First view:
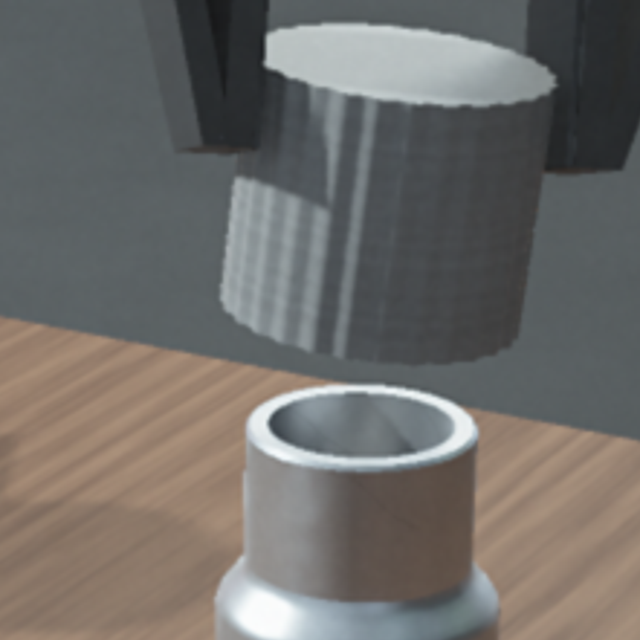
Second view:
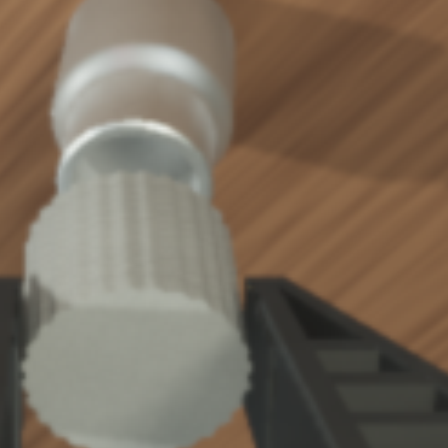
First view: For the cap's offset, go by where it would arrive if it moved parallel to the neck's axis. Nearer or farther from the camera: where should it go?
farther
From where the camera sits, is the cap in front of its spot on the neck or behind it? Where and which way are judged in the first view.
in front
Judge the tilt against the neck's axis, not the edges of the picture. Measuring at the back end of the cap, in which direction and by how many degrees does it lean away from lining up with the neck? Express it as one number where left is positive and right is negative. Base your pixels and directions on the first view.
-6°
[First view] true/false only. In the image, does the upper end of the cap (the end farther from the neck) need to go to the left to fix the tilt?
true
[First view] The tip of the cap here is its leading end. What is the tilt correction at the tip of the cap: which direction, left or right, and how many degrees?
Right, 6°
